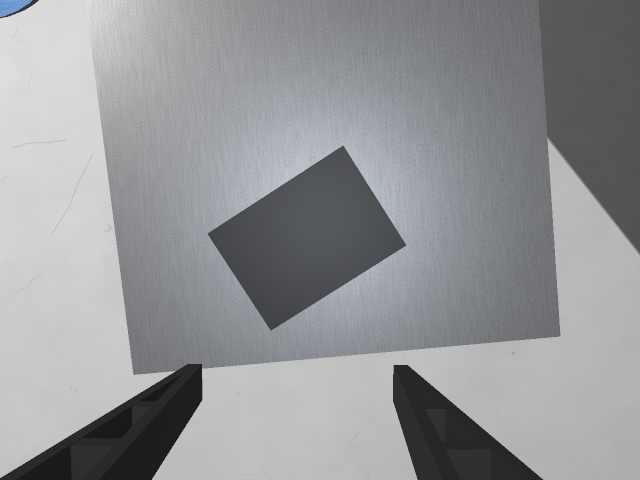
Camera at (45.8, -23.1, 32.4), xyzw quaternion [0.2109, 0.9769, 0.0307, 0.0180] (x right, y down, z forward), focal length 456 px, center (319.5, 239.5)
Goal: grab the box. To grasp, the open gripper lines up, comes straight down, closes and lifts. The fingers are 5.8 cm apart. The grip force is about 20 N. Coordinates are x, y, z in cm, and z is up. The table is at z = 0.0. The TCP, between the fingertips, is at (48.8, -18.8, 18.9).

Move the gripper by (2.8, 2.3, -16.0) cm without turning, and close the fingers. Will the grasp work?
No

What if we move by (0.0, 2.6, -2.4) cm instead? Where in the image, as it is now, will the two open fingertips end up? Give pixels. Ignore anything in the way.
(252, 421) and (413, 423)

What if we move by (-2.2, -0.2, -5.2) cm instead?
(283, 309) and (423, 310)
